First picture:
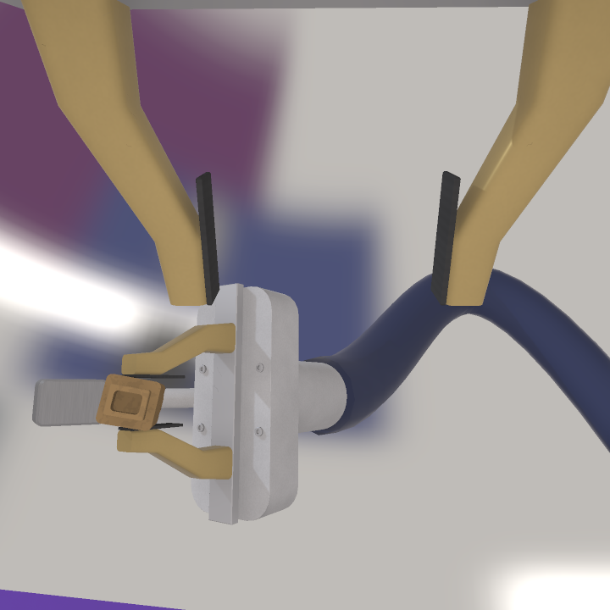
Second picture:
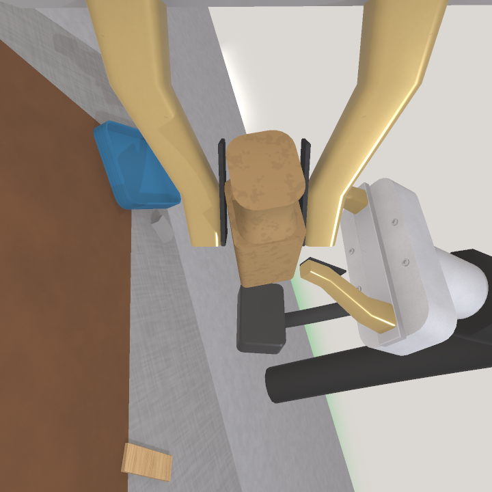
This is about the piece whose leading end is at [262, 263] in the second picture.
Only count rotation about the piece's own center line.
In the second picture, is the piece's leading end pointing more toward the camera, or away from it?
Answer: away

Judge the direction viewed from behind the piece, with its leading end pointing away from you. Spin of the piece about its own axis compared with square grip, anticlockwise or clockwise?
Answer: anticlockwise

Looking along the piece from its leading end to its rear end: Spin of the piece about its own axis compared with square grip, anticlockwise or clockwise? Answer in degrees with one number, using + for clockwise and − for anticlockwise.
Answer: 10.6
